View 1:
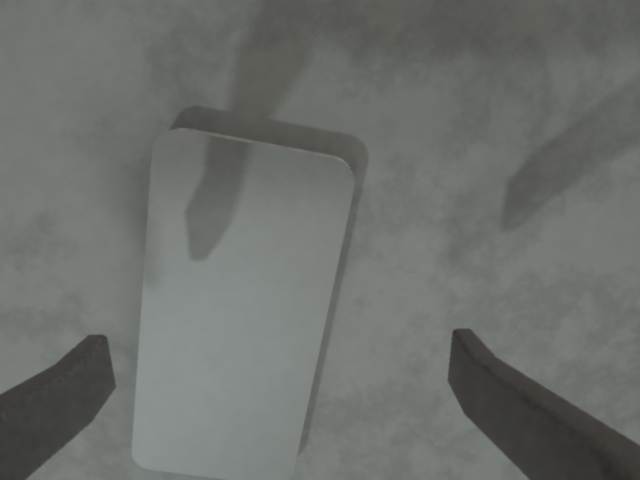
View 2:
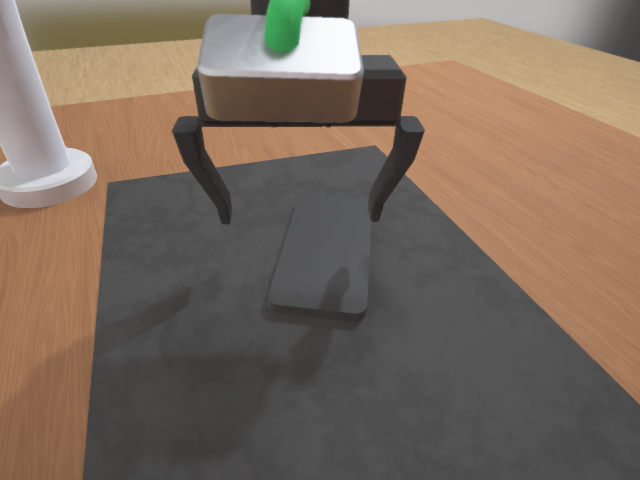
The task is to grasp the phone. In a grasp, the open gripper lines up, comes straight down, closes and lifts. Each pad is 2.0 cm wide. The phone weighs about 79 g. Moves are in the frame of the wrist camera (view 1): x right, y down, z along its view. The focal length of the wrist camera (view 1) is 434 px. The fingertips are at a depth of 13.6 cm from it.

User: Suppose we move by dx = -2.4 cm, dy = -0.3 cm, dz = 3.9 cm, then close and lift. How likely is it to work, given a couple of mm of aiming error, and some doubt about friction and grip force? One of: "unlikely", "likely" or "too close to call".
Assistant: too close to call

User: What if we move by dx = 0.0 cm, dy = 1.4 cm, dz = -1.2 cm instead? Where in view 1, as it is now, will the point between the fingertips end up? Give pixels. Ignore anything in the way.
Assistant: (278, 420)

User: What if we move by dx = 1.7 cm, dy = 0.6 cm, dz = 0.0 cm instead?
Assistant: (336, 378)

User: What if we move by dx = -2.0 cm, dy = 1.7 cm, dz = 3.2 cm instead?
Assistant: (238, 381)

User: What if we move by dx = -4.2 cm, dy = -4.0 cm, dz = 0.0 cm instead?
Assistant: (147, 232)

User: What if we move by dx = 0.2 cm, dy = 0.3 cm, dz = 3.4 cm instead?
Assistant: (295, 342)

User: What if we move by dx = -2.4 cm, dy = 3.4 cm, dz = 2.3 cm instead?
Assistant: (222, 436)
